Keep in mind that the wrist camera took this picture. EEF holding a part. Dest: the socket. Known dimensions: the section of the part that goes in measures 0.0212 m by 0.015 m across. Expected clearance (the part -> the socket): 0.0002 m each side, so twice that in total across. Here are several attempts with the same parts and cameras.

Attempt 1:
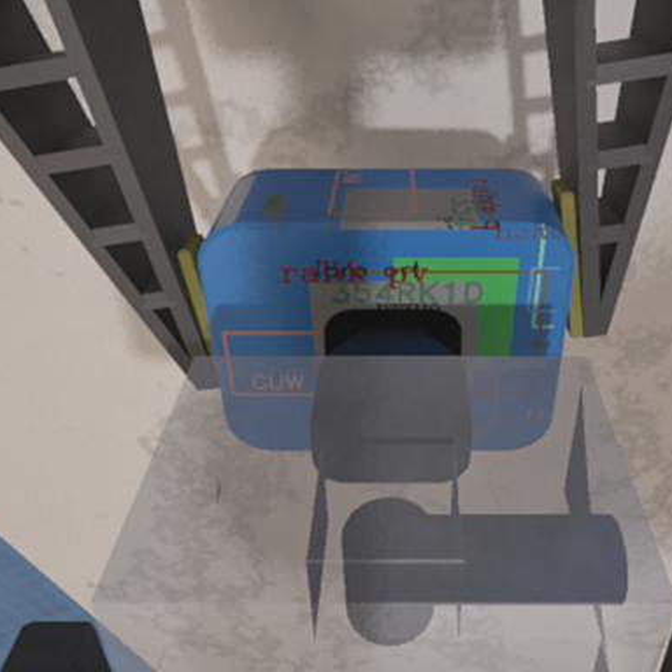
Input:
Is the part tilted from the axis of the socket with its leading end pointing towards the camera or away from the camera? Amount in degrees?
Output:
0.0°
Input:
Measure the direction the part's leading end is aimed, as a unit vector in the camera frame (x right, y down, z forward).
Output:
[0.00, -0.49, 0.87]

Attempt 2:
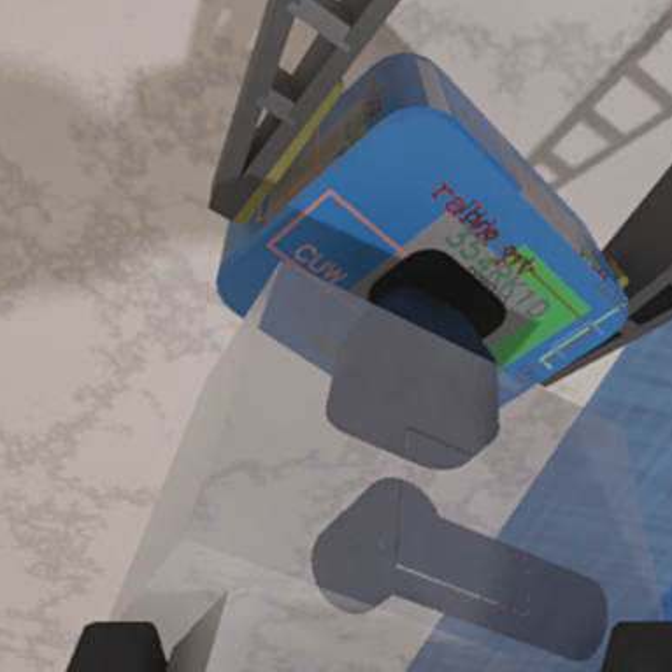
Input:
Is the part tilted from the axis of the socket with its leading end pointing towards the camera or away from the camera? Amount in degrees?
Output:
Towards, 0.3°
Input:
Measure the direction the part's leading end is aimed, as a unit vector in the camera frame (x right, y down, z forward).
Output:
[0.08, -0.61, 0.79]

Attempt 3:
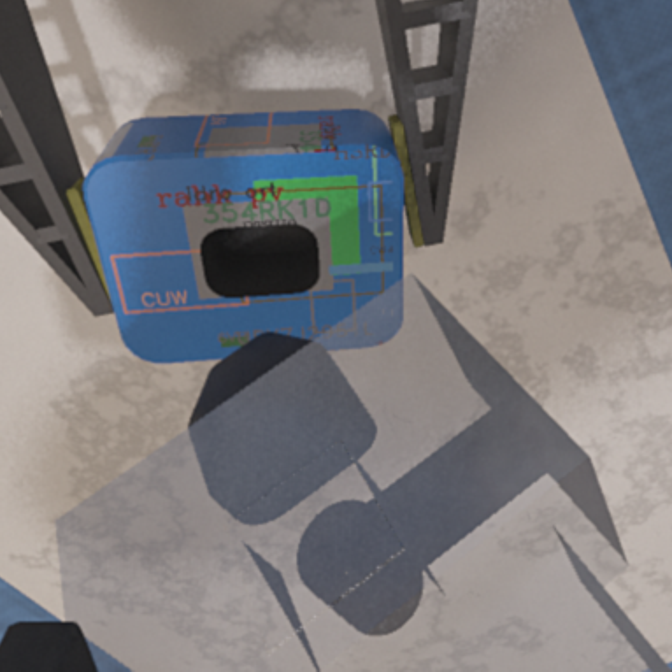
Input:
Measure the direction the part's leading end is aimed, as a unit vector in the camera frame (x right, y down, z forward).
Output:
[-0.46, -0.46, 0.75]

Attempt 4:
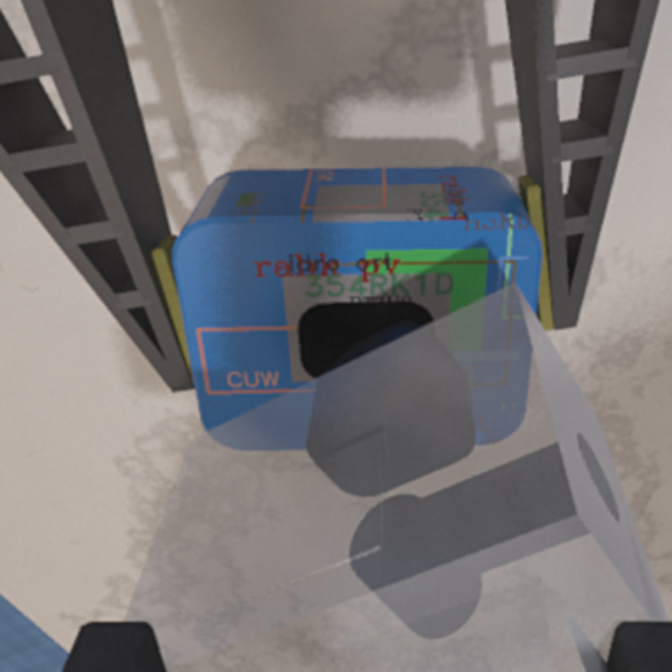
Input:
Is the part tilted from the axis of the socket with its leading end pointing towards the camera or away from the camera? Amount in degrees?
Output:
Towards, 2.7°
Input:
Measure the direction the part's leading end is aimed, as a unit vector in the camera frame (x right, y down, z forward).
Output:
[0.00, -0.49, 0.87]

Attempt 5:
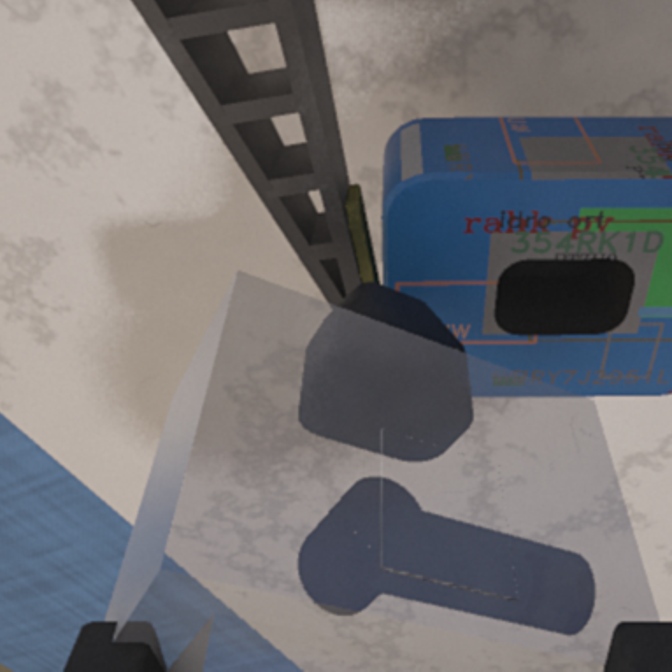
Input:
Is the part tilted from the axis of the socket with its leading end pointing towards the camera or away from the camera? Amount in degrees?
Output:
Towards, 5.1°
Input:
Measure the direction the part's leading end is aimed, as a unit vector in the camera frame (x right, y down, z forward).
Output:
[-0.02, -0.63, 0.78]

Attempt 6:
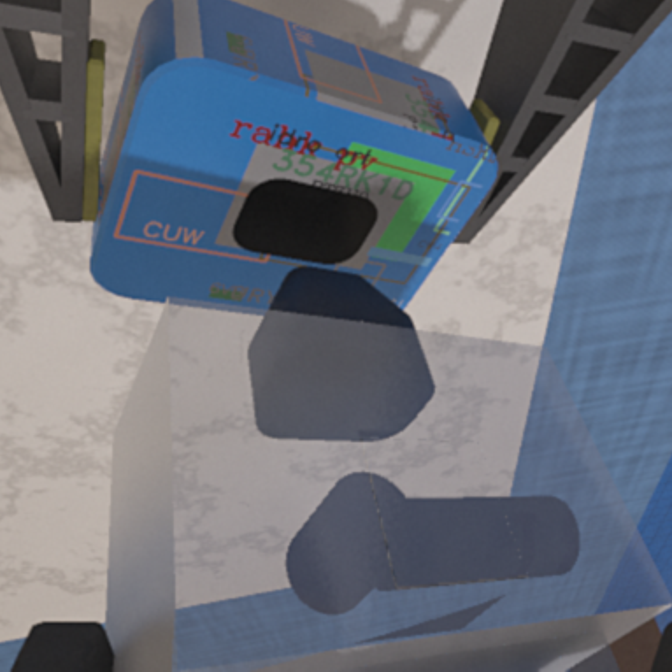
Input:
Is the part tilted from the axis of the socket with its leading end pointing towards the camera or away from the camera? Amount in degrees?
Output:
0.0°
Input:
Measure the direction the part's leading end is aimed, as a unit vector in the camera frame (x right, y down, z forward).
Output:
[-0.25, -0.69, 0.67]

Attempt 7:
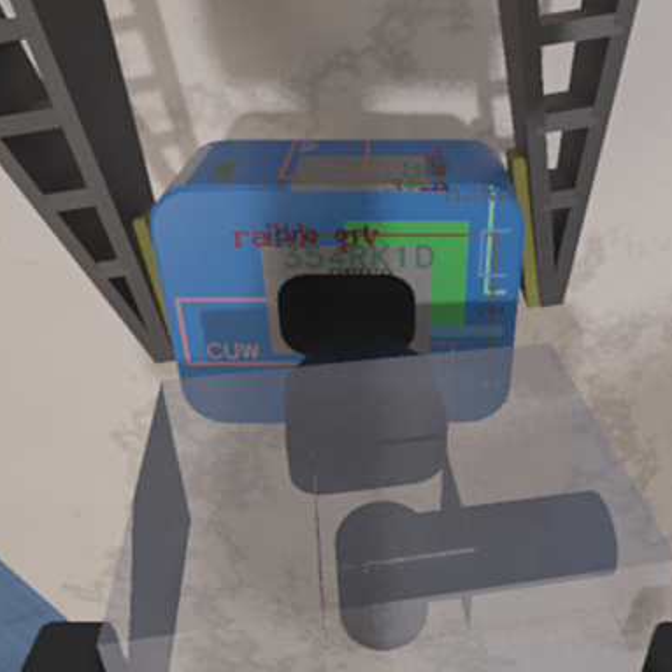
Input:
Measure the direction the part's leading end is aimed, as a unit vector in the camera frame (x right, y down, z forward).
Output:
[-0.16, -0.47, 0.87]
